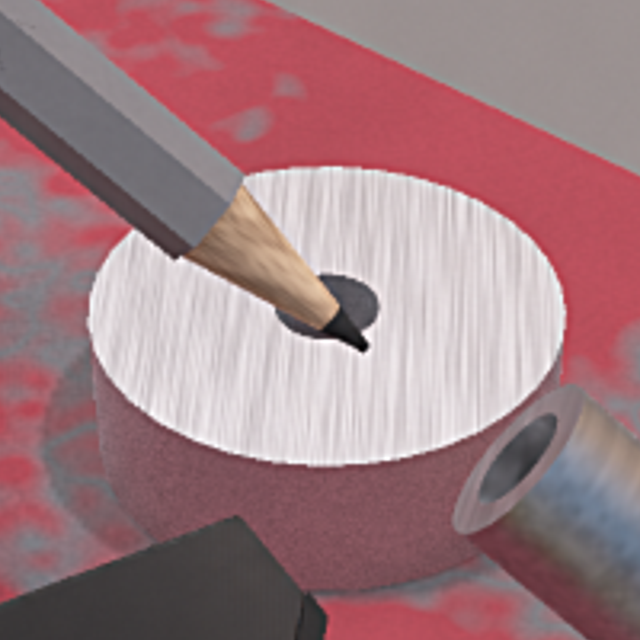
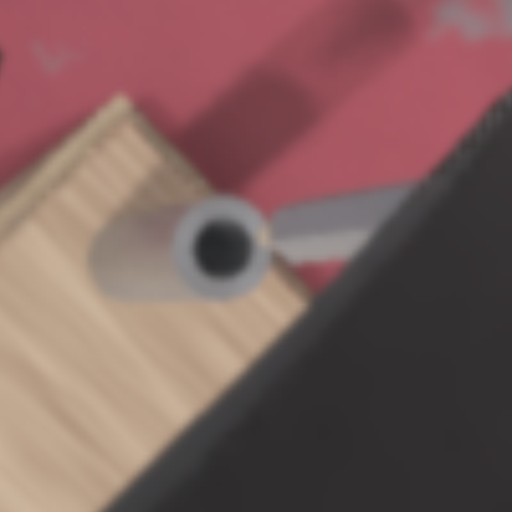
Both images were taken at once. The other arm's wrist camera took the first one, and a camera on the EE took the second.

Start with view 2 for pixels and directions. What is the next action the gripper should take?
Shift the held pencil 1 mm toward the bottom of the picture. Then guide it straight in.
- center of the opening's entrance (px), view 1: (517, 458)
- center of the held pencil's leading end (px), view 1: (367, 349)
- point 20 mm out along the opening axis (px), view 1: (296, 269)
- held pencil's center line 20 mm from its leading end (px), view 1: (131, 153)
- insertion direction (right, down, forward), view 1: [0.74, 0.59, 0.33]
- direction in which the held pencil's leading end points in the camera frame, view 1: [0.75, 0.59, 0.31]
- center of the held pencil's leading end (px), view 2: (256, 236)
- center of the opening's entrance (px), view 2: (223, 248)
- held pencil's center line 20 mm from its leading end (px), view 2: (318, 228)
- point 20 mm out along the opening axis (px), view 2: (275, 242)
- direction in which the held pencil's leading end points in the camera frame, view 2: [-0.48, 0.16, 0.86]
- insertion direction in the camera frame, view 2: [-0.47, 0.15, 0.87]
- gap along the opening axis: 13 mm
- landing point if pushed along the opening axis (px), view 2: (223, 240)
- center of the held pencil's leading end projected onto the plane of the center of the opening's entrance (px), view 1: (508, 469)

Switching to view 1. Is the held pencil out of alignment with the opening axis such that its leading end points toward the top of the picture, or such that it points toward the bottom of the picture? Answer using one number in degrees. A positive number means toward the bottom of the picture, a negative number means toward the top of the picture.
-0.6

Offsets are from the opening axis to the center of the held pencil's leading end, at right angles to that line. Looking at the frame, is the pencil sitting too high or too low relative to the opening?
Too low

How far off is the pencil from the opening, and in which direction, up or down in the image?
1 mm down
